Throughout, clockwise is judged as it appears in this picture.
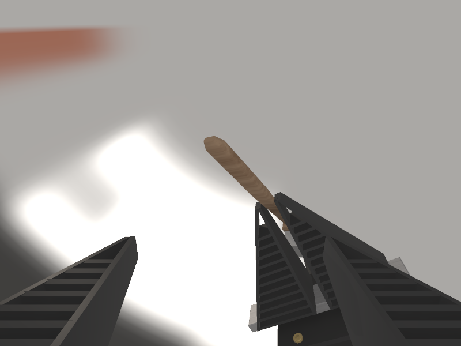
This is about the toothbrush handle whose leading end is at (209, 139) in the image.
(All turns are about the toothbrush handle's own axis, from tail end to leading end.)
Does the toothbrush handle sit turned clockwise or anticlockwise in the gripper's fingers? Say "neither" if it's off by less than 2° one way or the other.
Clockwise
